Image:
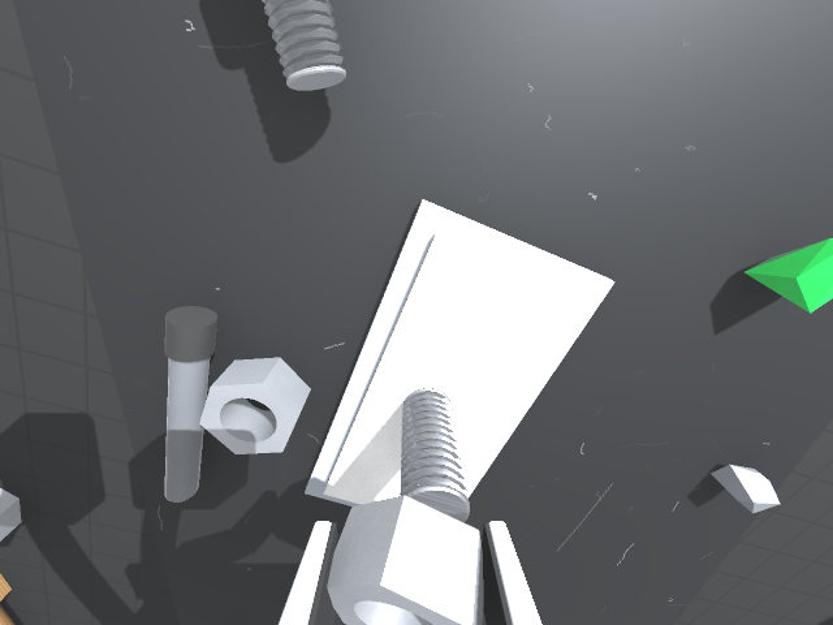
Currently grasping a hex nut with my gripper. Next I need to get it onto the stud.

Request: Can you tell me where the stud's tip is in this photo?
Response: (434, 513)
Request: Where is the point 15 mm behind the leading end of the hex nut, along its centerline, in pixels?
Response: (402, 613)
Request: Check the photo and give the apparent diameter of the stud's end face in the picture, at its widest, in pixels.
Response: 66 px
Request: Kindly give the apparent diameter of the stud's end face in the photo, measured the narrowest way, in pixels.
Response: 45 px
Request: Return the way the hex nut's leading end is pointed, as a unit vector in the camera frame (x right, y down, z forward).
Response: [0.25, -0.49, 0.83]
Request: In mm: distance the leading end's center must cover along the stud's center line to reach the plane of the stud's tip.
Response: 6 mm
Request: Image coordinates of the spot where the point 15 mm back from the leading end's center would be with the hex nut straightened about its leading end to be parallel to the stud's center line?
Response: (419, 612)
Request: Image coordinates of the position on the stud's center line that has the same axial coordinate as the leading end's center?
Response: (436, 538)
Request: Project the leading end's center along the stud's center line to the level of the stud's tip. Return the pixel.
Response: (417, 512)
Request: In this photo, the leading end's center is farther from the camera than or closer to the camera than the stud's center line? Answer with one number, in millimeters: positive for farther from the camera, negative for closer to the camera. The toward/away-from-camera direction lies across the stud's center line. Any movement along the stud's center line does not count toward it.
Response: -1
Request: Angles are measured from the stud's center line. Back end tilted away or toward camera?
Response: away
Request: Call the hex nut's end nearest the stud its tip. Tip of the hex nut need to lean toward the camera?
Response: No
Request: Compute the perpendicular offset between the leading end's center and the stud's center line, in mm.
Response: 5 mm
